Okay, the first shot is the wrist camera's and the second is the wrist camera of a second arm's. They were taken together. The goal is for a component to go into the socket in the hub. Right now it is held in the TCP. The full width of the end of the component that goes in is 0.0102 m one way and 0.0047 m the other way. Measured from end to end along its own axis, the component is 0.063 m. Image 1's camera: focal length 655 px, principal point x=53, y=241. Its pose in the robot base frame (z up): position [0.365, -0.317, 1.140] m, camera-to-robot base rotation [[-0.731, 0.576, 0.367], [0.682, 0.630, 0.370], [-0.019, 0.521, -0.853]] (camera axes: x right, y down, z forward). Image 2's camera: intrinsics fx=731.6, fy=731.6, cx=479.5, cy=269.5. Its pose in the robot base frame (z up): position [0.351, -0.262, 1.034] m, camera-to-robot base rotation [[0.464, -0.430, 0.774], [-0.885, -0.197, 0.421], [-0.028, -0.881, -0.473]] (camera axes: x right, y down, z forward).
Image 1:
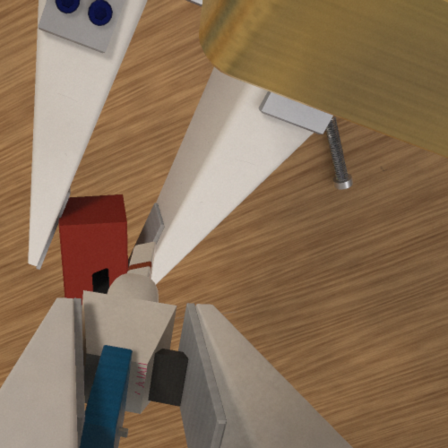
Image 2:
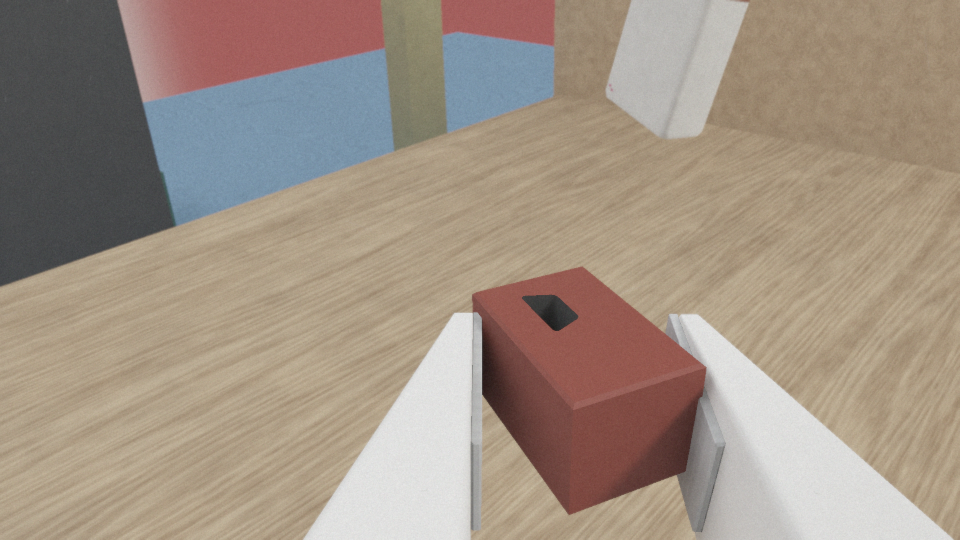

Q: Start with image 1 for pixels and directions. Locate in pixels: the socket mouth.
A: x=100, y=283
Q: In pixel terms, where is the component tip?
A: x=143, y=259
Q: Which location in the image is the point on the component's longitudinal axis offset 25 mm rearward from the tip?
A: x=129, y=319
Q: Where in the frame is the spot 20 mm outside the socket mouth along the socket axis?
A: x=104, y=325
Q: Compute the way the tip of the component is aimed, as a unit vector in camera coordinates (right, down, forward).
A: [0.23, -0.43, 0.87]
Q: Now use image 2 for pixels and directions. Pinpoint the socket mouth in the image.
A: x=552, y=309
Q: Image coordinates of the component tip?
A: x=655, y=118
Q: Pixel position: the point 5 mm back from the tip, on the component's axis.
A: x=676, y=54
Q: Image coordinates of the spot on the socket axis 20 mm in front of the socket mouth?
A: x=555, y=178
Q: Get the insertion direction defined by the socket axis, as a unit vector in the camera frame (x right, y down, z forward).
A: [0.03, 0.88, 0.47]
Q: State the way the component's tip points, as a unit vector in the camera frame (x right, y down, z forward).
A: [-0.20, 0.86, 0.48]
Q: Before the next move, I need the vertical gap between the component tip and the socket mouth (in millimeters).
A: 37.6
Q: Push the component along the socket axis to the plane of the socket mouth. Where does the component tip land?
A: x=624, y=475
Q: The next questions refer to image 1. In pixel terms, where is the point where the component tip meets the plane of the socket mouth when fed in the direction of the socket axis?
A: x=129, y=184
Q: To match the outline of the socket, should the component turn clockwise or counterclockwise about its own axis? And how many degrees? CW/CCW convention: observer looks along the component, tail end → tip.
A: 7° counterclockwise
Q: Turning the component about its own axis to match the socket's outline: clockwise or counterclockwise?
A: Counterclockwise
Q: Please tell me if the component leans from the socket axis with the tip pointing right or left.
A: Right
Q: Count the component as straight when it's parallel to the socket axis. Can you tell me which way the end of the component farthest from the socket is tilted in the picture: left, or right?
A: Left
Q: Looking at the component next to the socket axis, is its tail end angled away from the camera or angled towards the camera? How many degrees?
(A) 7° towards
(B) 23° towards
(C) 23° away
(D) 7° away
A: A
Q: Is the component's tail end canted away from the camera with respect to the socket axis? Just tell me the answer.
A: No
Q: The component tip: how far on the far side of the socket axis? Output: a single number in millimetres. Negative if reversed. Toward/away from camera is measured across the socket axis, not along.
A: -31.3
